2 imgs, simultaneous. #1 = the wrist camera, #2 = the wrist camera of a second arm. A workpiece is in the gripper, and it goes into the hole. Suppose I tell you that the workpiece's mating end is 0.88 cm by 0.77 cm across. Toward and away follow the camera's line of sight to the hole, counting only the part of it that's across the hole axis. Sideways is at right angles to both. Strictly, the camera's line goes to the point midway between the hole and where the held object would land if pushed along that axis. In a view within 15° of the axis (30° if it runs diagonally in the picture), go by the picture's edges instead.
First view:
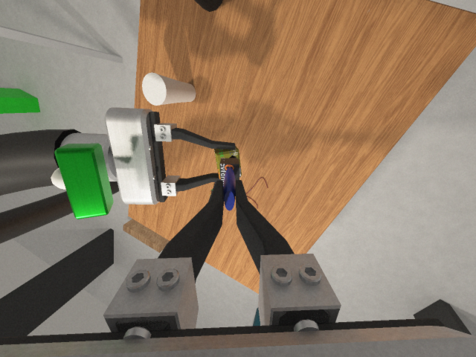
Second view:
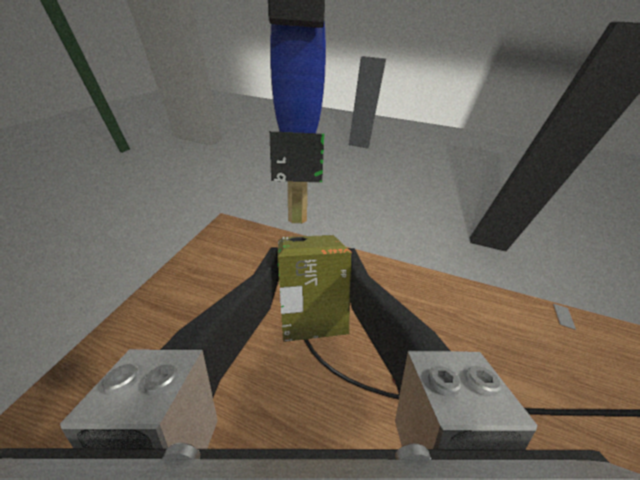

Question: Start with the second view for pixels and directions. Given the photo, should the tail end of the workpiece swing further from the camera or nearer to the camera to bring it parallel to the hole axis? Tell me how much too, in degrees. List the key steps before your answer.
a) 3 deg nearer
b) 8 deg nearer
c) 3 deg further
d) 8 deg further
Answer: Tip at (297, 221)
50 mm back along its center line: (297, 97)
If it were straight, that would be at (293, 101)
The difference has a component of 5.3 px nearer to the camera
At about 0.79 px/mm, that's 5.3 / 0.79 = 6.7 mm
Its tail end leans asin(6.7 / 50) = 8° that way, so its tip points further from the camera
Answer: d

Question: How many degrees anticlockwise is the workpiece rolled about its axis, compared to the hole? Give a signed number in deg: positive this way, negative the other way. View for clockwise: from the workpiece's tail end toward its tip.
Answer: -7

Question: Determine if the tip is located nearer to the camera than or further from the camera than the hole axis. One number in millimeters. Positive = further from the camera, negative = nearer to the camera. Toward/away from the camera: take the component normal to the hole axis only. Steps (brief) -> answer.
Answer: The second view: tip at (297, 221), hole at (298, 239)
The first view: tip at (230, 162), hole at (232, 159)
Let g be the gap along the axis, d the offset away from the second view's camera, and s the offset to the right in the second view
s ≈ 0.0 mm
In the second view it looks 8.4 mm out along the axis: 0.97 g + 0.24 d = 8.4
In the first view it looks -3.9 mm across the axis (right is positive): 0.9 d - 0.43 s = -3.9
Solving: g = 9.7 mm, d = -4.3 mm
Answer: -4.3
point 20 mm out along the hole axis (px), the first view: (235, 164)
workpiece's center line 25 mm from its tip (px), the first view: (230, 170)
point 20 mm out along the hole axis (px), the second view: (296, 198)
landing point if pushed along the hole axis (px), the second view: (298, 241)
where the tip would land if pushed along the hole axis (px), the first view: (229, 159)
